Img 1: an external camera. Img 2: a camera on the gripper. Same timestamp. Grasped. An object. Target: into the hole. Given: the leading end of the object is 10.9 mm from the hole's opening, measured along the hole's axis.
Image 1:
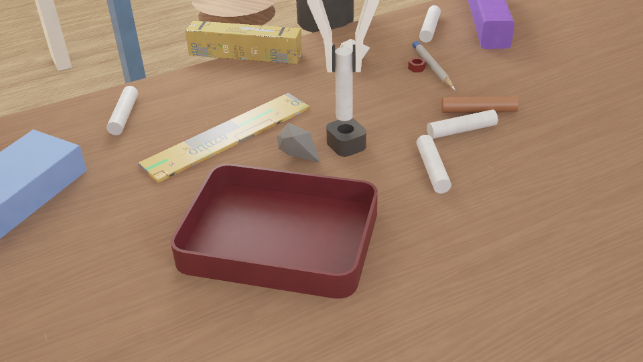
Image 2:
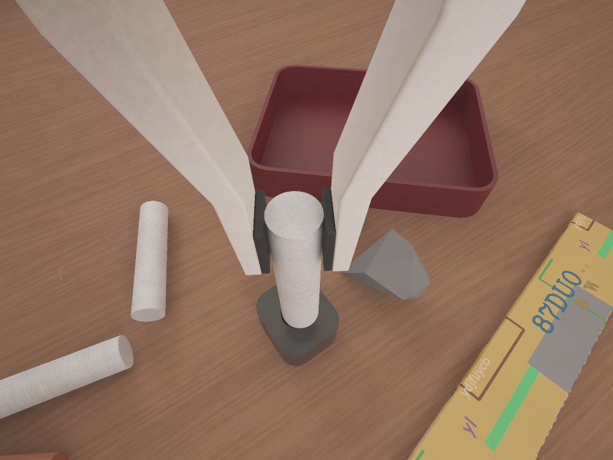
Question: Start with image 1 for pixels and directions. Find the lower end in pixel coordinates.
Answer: [344, 116]
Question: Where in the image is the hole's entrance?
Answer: [345, 128]
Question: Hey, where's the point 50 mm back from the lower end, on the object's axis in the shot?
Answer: [343, 66]
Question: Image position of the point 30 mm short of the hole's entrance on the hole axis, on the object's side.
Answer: [345, 100]
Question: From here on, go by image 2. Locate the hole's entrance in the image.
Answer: [298, 312]
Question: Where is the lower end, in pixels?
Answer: [300, 310]
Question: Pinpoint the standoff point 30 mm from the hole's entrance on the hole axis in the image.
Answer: [295, 281]
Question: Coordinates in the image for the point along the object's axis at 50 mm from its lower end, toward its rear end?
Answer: [295, 244]
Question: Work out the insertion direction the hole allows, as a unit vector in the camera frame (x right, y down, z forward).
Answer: [0.02, 0.56, 0.83]
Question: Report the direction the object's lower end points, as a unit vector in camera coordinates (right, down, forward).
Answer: [0.02, 0.56, 0.83]
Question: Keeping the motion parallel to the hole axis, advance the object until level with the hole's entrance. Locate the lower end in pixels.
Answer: [300, 319]
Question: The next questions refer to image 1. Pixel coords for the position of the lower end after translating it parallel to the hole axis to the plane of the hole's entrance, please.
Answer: [344, 126]
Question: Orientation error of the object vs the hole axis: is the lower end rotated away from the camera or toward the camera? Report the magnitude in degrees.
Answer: 0°
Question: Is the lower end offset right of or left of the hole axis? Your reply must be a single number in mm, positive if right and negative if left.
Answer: -1.0
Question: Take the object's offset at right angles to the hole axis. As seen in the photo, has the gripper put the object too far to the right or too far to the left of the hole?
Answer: It has put it too far to the left.
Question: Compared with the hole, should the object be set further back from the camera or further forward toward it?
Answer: Further forward
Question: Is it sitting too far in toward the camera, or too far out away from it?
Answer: Too far out away from it
